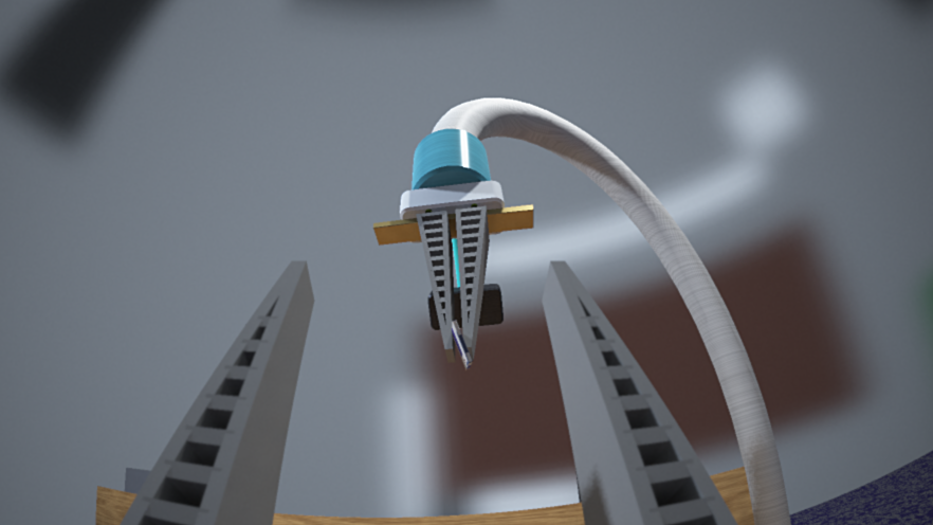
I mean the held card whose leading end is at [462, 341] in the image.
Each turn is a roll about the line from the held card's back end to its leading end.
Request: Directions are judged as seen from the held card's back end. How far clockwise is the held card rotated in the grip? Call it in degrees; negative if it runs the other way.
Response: 17
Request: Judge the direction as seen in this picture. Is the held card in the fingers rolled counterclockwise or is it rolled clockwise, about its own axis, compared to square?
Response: Counterclockwise
